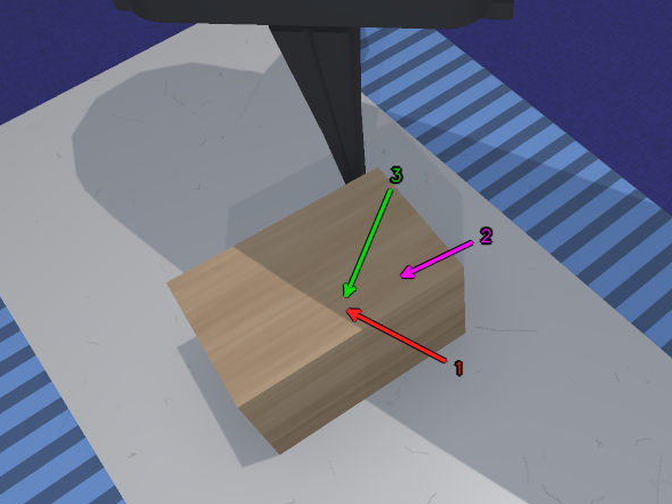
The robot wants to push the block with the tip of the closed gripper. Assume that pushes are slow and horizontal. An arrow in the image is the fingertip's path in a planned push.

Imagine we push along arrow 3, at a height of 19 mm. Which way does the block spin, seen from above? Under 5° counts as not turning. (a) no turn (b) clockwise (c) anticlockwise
b
